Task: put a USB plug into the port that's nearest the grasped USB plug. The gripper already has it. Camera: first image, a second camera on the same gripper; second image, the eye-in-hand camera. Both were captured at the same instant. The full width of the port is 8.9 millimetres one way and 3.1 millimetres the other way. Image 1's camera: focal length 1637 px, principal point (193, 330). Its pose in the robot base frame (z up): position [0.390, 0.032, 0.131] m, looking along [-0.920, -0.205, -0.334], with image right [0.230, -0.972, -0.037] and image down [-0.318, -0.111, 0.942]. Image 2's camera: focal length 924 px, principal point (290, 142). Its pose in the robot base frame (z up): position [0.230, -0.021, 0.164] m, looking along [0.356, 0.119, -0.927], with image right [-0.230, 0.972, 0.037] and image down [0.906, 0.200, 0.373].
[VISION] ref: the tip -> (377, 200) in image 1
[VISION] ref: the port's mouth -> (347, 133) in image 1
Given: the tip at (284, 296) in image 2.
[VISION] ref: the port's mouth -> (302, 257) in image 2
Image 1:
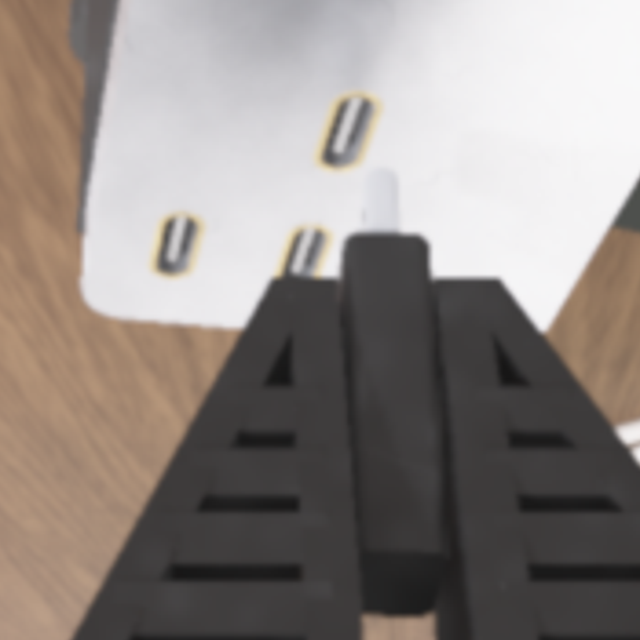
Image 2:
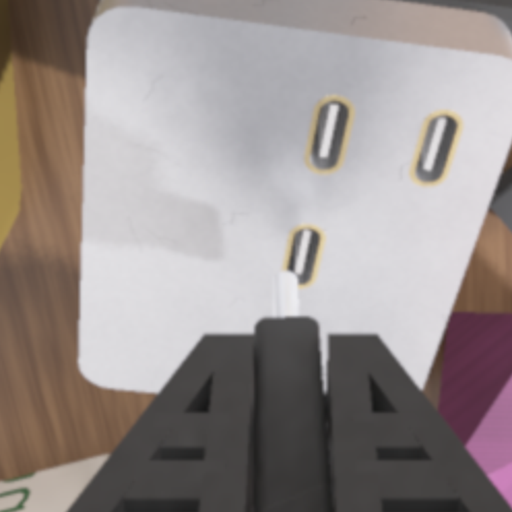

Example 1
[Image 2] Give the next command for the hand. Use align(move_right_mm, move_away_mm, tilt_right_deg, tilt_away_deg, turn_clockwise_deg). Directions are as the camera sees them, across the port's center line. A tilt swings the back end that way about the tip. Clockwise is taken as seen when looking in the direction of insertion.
align(2.0, 0.3, -2, -2, 9)
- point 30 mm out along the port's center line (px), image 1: (370, 464)
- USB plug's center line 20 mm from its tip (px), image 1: (387, 418)
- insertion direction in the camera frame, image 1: [0.00, -0.83, 0.55]
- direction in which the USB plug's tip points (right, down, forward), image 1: [0.03, -0.81, 0.58]
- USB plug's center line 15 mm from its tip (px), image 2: (289, 415)
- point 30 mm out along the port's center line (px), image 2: (306, 493)
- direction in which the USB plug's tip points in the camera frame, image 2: [-0.03, -0.61, 0.79]
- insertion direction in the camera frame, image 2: [0.00, -0.59, 0.81]
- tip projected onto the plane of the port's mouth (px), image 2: (285, 255)
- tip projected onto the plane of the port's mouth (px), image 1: (372, 135)
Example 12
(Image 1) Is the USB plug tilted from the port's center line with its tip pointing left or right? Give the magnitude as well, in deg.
right, 2°
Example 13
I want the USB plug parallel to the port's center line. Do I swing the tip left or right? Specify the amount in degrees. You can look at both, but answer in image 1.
left, 2°
